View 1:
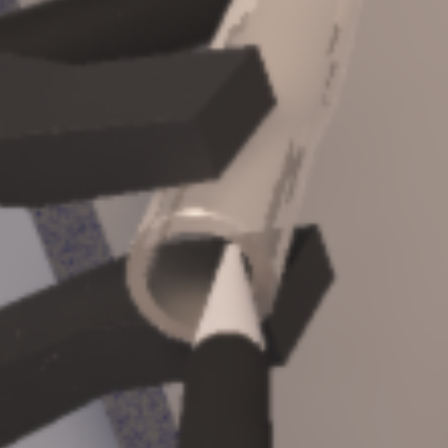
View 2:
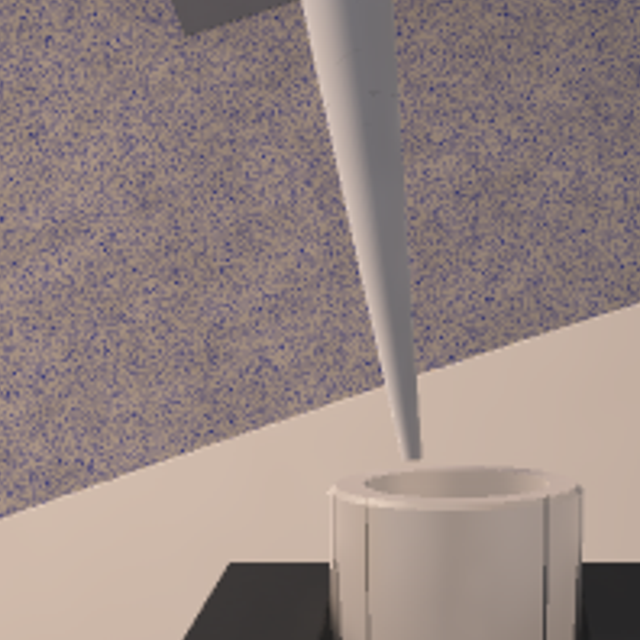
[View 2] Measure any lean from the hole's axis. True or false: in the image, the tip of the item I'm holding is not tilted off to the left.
True
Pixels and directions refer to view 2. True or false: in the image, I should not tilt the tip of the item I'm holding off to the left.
False
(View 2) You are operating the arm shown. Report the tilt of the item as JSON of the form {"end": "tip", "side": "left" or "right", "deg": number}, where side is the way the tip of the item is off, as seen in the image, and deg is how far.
{"end": "tip", "side": "right", "deg": 8}
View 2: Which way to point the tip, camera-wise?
Away from the camera.
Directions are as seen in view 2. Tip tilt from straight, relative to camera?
12° toward the camera.
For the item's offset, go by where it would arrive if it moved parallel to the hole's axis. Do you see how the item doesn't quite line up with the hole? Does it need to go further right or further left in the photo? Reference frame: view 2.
It needs to go further right.
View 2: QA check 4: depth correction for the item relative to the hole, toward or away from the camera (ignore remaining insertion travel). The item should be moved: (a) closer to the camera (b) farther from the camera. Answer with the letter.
a
